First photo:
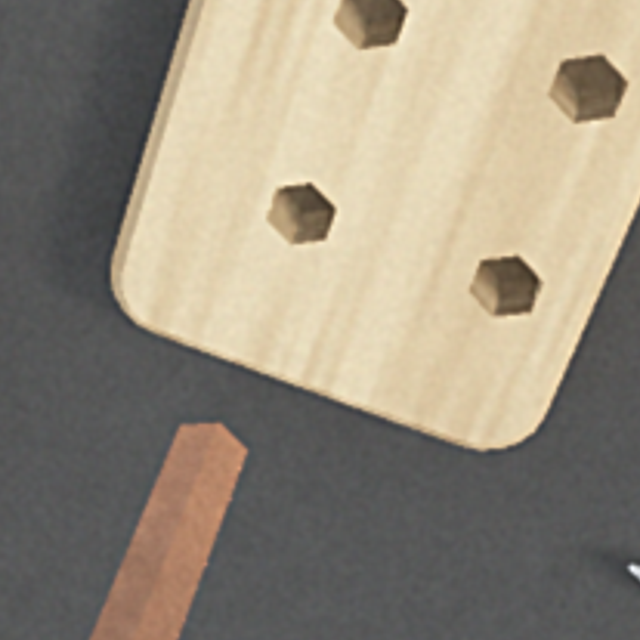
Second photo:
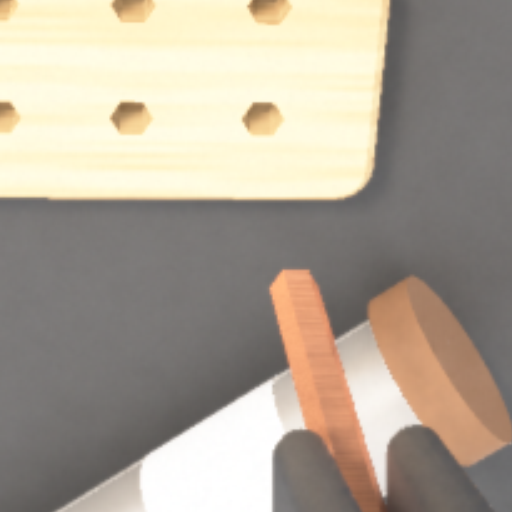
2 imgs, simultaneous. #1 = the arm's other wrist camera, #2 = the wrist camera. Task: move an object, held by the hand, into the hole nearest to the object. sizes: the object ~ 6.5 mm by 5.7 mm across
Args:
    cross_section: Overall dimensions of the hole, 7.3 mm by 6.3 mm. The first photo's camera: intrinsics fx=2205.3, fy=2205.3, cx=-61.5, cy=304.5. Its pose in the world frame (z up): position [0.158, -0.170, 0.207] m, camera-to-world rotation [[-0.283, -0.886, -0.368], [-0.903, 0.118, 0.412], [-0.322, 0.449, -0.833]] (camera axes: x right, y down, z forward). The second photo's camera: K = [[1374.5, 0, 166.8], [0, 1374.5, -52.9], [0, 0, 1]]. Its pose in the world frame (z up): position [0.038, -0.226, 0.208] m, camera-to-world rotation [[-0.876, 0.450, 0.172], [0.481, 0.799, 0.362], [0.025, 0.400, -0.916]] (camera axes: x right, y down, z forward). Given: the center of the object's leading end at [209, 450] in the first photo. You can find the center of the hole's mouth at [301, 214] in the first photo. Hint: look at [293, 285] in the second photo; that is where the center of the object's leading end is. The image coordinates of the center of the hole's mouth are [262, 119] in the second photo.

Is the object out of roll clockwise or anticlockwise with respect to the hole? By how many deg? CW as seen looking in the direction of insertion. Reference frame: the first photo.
Clockwise, 0.4 degrees
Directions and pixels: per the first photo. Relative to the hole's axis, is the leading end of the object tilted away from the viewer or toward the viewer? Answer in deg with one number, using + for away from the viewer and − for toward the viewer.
-3.5
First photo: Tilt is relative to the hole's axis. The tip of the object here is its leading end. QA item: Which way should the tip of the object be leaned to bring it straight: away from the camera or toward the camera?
The tip should be leaned 3.5° away from the camera.
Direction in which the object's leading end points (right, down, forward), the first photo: [0.32, -0.51, 0.80]
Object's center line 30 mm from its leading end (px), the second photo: [338, 445]
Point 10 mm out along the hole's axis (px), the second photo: [268, 152]
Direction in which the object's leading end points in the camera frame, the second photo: [-0.09, -0.38, 0.92]
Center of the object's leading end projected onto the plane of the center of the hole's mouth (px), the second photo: [263, 114]
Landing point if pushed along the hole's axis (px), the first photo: [310, 218]
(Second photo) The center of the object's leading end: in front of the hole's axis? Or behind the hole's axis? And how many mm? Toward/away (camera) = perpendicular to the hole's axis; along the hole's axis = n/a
In front, 1.0 mm
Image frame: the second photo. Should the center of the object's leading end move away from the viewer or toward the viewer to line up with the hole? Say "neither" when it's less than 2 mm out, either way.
neither
